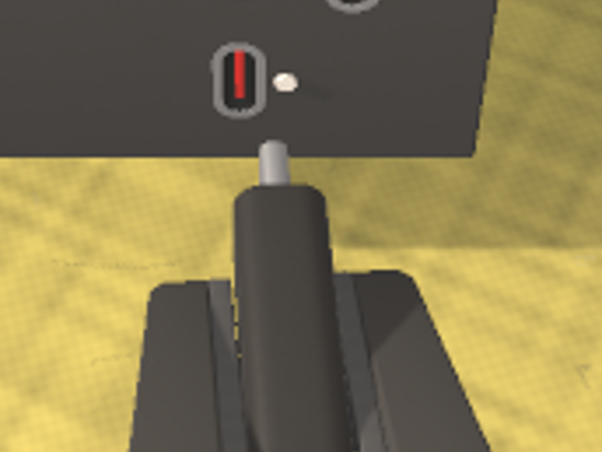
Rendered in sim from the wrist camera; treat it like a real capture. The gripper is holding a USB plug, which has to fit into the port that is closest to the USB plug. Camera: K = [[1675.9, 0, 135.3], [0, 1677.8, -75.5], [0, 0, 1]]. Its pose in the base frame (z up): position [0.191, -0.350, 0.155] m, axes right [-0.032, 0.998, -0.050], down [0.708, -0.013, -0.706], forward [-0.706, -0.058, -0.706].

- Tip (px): (272, 167)
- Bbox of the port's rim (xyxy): [222, 50, 255, 110]
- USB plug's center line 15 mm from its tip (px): (285, 310)
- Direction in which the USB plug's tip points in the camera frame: [-0.01, -0.70, 0.71]
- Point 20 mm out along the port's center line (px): (240, 263)
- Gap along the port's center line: 8 mm
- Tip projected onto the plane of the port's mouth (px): (271, 94)
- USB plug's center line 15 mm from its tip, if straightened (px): (276, 311)
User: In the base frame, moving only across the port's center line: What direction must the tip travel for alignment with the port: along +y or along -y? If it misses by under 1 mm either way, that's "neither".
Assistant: -y
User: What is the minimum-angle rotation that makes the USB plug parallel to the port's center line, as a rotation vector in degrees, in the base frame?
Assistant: [0, 0, -3]
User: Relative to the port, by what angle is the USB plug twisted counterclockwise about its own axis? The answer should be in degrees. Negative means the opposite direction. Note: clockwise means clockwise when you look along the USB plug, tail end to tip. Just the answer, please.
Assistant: 0
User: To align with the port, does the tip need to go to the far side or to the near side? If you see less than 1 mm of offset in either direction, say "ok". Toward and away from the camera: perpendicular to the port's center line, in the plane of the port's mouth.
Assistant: Near side
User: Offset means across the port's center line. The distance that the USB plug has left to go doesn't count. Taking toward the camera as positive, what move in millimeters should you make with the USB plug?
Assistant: 2 mm
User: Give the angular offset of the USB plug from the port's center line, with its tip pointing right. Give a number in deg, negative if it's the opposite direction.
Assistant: -3
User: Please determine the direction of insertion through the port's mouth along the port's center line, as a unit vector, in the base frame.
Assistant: [-1.00, 0.01, 0.00]
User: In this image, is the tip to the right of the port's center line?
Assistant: Yes
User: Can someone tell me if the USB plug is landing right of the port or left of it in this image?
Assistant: It's landing right of it.
